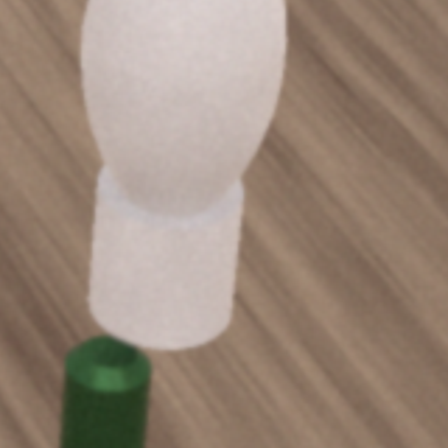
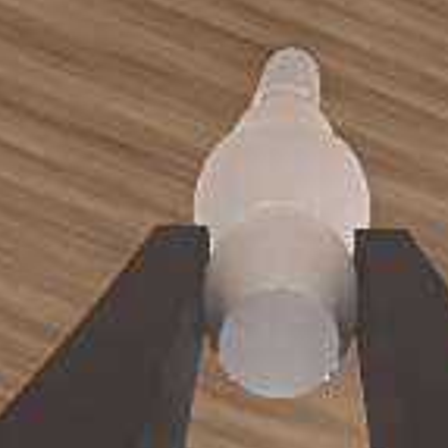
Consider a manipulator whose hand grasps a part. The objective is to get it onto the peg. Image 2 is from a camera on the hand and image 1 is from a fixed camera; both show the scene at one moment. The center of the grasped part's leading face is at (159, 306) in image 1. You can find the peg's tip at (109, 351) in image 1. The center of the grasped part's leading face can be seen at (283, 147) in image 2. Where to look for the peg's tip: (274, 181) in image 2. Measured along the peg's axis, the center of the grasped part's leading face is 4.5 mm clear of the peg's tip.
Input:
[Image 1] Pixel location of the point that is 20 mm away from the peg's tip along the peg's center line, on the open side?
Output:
(119, 218)
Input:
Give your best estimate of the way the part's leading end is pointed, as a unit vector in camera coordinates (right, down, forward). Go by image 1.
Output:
[-0.01, 0.88, 0.48]
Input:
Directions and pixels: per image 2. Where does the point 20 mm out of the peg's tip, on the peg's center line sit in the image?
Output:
(270, 209)
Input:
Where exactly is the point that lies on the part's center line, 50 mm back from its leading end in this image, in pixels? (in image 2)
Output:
(281, 229)
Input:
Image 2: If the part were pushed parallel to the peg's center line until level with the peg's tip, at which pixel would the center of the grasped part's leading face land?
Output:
(283, 142)
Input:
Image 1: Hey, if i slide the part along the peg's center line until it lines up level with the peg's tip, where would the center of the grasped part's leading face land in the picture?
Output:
(157, 335)
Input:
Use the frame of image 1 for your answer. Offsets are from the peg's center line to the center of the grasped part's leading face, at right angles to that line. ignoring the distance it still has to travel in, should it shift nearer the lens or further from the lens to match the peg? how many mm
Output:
nearer the lens, 4.2 mm
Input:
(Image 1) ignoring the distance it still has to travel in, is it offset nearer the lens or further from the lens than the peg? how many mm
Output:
further from the lens, 4.2 mm
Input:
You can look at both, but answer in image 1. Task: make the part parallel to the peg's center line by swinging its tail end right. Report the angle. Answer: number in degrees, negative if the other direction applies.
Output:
-0.3
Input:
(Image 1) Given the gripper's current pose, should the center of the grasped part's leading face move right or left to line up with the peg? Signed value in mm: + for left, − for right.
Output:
+5.8
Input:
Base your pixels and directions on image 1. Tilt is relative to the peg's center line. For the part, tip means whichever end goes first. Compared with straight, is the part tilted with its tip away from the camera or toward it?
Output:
It's tilted with its tip away from the camera.
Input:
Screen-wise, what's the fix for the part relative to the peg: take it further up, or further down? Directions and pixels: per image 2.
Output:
Take it further down on the screen.
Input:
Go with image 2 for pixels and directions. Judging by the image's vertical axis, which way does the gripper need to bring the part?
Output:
Down
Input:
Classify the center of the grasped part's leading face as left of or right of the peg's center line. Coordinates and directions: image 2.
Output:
right
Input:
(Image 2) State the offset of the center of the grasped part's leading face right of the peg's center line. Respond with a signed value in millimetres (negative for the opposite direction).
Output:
+1.6
